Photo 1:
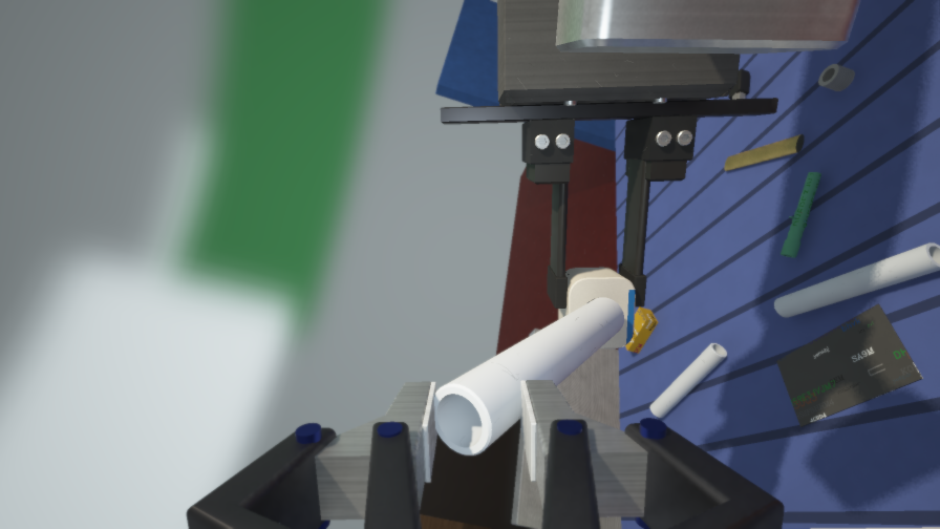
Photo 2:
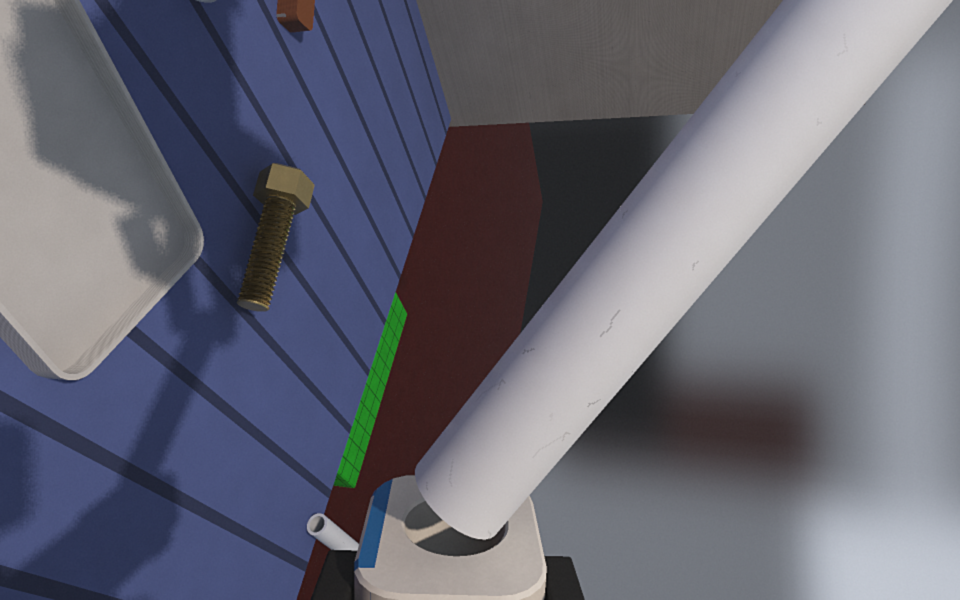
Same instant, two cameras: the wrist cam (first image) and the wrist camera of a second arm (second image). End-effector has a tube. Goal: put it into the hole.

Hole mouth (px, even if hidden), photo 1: (600, 317)
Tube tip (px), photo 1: (604, 316)
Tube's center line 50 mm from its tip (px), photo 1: (557, 349)
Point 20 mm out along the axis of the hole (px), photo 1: (614, 332)
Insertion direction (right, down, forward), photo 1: [0.02, -0.19, 0.98]
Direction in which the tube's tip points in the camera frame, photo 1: [0.56, -0.13, 0.82]
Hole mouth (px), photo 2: (455, 521)
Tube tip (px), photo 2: (457, 496)
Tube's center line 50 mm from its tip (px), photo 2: (661, 247)
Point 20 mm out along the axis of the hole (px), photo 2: (460, 409)
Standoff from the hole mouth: 6 mm
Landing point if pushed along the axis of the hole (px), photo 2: (456, 529)
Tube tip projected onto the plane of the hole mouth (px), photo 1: (600, 312)
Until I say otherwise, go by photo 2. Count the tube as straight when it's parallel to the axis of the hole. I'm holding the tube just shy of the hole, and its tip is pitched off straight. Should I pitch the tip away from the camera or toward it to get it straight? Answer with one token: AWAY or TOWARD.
TOWARD
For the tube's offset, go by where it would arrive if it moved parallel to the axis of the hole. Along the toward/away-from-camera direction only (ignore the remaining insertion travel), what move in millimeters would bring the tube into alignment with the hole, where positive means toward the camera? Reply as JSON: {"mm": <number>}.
{"mm": -2}
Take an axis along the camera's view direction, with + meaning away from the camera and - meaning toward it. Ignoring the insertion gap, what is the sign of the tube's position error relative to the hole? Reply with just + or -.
-
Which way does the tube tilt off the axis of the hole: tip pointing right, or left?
Left
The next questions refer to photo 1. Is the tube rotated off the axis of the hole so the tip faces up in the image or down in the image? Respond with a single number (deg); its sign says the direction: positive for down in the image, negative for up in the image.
1.7
